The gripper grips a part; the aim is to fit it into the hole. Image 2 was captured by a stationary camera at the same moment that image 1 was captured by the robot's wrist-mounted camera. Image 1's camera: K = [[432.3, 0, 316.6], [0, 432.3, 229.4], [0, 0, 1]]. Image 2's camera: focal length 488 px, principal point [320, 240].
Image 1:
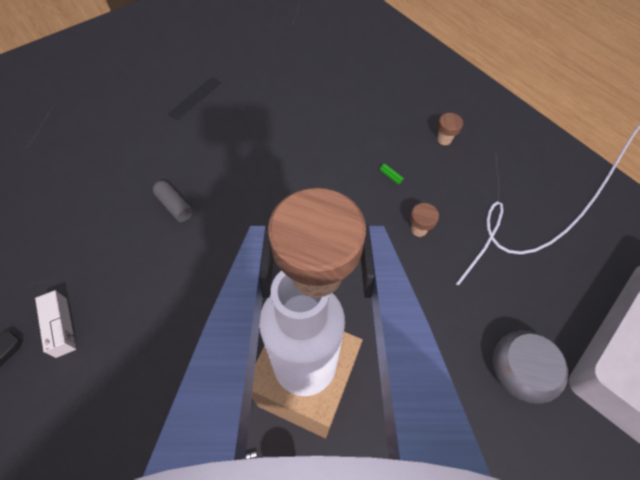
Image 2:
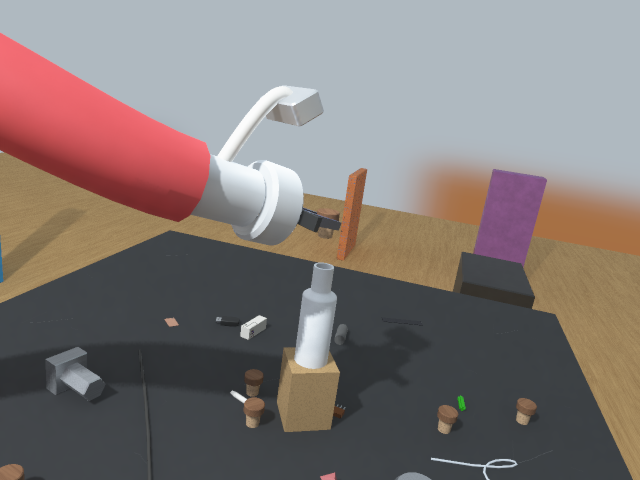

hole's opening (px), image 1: [300, 290]
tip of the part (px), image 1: [317, 273]
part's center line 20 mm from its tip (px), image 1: [317, 243]
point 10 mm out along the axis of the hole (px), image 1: [299, 281]
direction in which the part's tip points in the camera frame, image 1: [0.00, 0.51, 0.86]
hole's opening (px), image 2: [324, 266]
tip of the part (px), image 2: [325, 236]
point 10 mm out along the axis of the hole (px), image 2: [325, 258]
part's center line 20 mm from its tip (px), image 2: [327, 219]
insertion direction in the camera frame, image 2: [-0.13, 0.95, 0.30]
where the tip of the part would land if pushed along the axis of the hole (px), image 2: [320, 269]
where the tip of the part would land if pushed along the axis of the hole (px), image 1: [316, 314]
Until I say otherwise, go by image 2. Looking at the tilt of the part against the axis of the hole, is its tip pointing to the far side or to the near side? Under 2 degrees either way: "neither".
neither
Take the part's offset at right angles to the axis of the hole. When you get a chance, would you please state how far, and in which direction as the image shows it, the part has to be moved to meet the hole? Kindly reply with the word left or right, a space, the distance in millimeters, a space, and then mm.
right 3.7 mm
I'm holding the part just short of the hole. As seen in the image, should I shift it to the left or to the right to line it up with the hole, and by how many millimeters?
To the right, 3.7 mm
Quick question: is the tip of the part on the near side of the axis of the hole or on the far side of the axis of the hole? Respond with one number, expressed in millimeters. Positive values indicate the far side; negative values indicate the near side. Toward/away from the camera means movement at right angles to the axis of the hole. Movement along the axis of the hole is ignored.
-11.9
